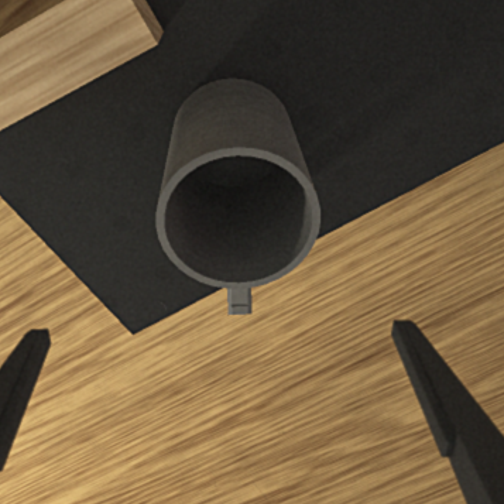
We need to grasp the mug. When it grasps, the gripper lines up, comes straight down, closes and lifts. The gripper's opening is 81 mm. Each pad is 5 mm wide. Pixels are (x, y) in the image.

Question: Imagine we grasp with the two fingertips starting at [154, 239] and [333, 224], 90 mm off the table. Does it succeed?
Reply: Yes.
